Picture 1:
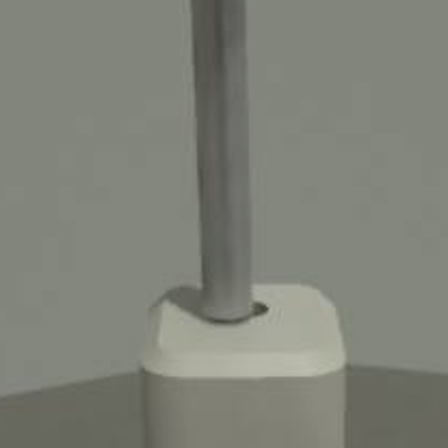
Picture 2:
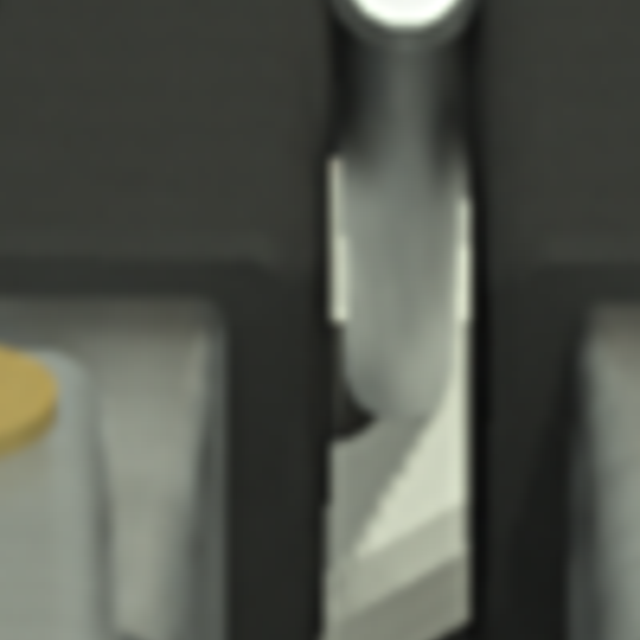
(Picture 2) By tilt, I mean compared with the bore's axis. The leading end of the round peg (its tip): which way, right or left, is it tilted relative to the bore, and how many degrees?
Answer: Left, 3°
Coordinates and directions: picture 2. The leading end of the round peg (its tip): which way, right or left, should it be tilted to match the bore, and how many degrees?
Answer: Right, 3°
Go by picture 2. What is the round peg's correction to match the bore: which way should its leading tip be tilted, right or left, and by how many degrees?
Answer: Right, 3 degrees
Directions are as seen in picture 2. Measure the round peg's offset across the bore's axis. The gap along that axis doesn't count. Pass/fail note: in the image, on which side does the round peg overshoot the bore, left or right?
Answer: Right
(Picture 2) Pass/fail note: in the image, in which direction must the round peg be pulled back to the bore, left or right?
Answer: Left
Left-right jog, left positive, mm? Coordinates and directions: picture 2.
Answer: 2.9 mm
